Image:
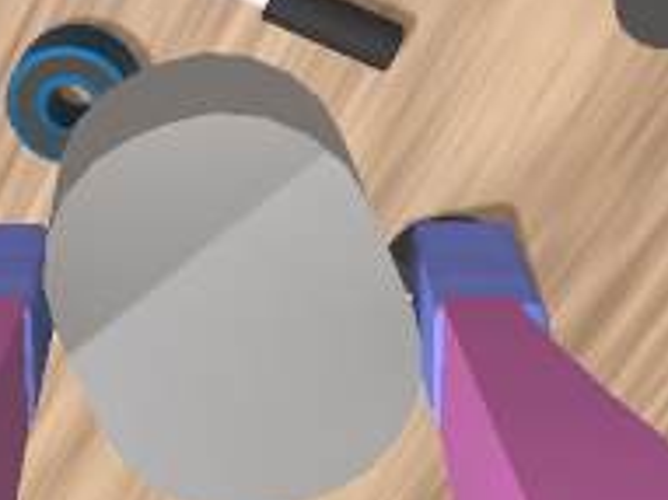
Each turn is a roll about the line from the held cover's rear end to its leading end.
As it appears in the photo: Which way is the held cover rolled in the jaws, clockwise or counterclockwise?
counterclockwise
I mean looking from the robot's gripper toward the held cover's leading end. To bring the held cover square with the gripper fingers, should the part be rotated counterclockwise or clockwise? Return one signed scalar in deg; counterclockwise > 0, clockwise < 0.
-21
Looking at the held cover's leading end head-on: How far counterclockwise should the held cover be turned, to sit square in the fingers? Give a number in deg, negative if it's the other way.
21
